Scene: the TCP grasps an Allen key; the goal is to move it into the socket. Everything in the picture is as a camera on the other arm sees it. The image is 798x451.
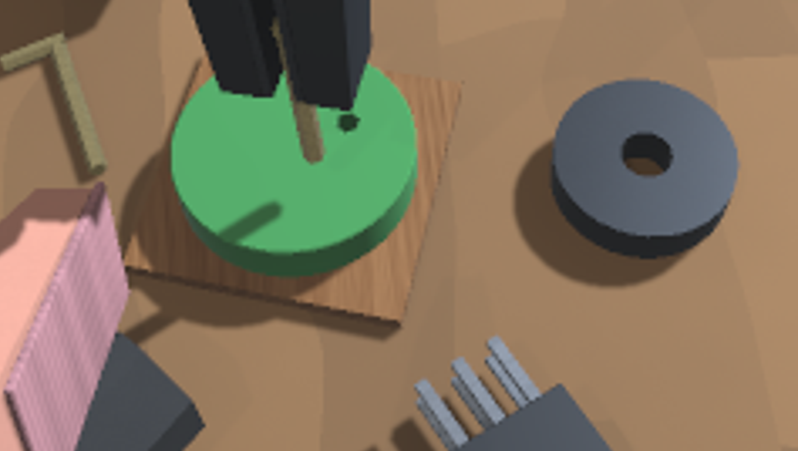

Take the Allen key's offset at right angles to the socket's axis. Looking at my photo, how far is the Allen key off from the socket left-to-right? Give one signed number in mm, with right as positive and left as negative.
-7 mm
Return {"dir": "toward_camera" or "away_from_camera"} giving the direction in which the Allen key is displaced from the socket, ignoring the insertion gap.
{"dir": "toward_camera"}
